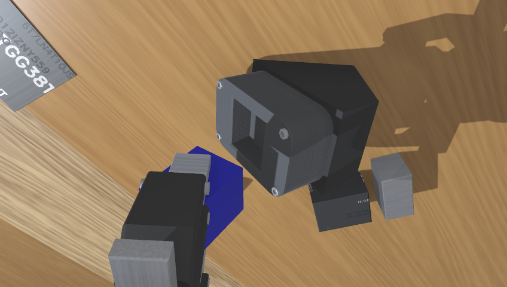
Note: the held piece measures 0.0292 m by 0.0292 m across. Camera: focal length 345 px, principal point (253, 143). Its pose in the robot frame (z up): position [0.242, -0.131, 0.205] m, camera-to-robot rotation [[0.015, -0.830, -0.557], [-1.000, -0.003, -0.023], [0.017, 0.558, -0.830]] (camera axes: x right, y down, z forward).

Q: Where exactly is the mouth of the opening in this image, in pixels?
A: (245, 134)

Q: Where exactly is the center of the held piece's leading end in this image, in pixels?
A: (220, 177)

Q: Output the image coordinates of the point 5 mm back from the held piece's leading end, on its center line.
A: (214, 183)

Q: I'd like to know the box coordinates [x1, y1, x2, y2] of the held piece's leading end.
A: [197, 145, 243, 208]

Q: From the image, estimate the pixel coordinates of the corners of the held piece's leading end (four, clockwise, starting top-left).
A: (197, 145), (242, 167), (243, 208), (202, 186)

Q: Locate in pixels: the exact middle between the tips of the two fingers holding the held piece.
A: (194, 187)

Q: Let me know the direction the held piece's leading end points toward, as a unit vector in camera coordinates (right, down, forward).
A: [0.58, -0.50, 0.64]

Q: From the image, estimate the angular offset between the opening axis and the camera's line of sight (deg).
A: 61

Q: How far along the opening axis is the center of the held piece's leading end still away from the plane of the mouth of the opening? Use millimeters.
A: 22 mm

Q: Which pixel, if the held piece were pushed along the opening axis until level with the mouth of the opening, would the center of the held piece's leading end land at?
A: (254, 165)

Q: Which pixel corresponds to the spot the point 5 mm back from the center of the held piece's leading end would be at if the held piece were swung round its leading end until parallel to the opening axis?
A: (212, 180)

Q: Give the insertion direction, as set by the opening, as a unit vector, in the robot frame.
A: [-0.05, -0.84, -0.55]

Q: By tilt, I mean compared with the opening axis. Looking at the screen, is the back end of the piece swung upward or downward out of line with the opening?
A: downward

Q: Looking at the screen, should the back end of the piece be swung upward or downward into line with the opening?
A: upward

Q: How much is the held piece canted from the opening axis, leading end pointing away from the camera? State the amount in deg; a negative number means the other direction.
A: 12

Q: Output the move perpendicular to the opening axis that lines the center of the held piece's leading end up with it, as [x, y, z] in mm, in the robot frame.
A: [14.3, 5.1, -9.1]

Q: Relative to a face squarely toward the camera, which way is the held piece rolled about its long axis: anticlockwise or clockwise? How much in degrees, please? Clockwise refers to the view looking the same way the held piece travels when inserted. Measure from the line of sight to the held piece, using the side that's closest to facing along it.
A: 36° anticlockwise

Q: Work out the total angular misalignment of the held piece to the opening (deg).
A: 21

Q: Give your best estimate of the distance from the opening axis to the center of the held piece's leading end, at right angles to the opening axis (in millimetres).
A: 18
